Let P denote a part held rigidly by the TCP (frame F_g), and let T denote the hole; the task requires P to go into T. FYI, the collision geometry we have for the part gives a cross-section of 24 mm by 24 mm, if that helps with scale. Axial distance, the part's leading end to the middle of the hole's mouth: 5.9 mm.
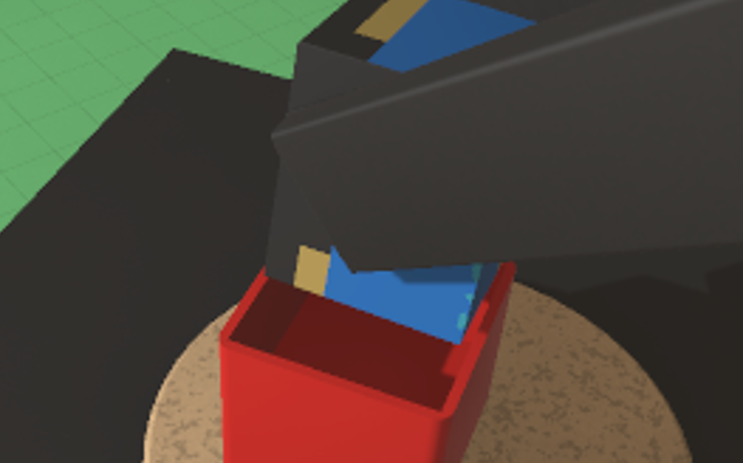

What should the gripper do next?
Swing the part's top 5 degrees left and 10 degrees toward the camera, pivoting on its leading end. Move the part 2.0 mm left and 1.4 mm toward the camera. Then slide it straight in.
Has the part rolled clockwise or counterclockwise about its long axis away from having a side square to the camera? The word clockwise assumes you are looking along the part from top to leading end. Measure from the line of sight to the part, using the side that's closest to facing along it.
Clockwise
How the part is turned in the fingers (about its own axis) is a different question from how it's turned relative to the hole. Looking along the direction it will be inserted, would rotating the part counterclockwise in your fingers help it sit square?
No
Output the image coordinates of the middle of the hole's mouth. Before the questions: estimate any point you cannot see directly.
(372, 300)
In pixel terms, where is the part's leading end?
(393, 260)
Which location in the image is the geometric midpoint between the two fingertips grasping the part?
(381, 115)
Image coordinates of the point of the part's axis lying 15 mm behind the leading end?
(417, 152)
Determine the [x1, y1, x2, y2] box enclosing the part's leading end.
[263, 187, 511, 346]
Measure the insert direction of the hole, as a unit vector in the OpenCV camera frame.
[-0.03, 0.71, 0.70]
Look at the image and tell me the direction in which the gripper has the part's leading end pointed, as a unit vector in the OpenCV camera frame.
[-0.14, 0.80, 0.58]
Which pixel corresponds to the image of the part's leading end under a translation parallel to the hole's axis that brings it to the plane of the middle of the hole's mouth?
(389, 294)
